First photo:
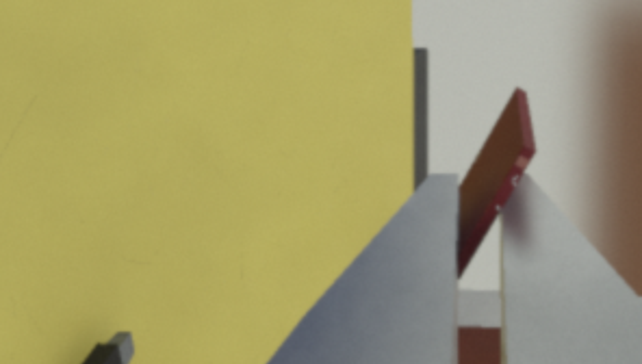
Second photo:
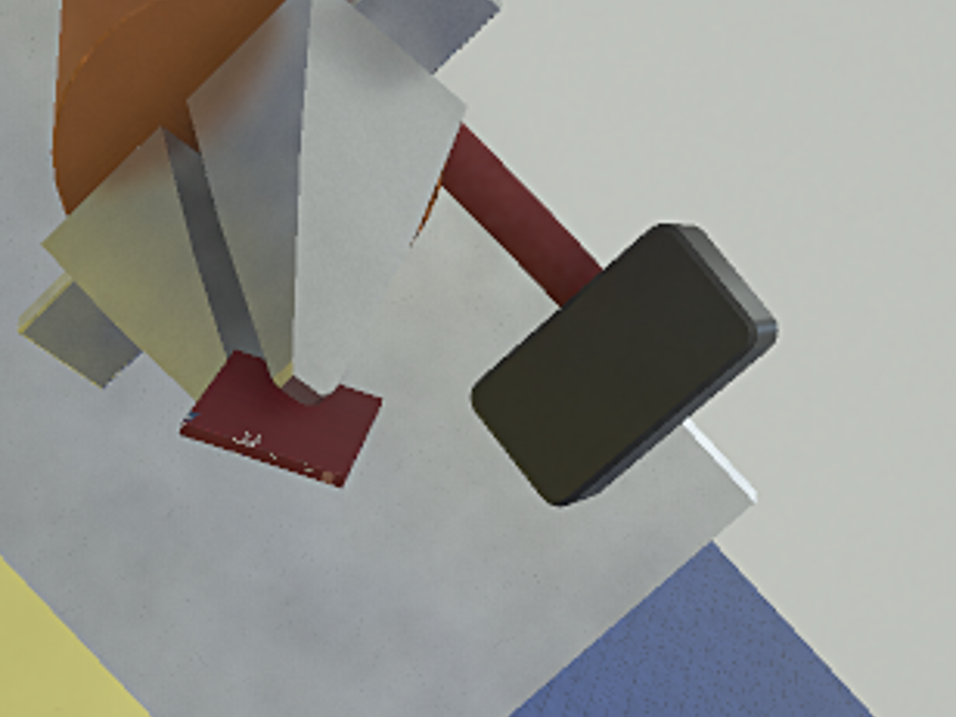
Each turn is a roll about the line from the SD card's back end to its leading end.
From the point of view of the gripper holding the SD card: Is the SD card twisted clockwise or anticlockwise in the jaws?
clockwise
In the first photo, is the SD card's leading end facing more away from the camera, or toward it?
away
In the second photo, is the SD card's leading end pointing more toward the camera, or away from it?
toward
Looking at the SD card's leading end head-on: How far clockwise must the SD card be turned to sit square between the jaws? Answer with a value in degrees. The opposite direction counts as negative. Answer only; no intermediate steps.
+28
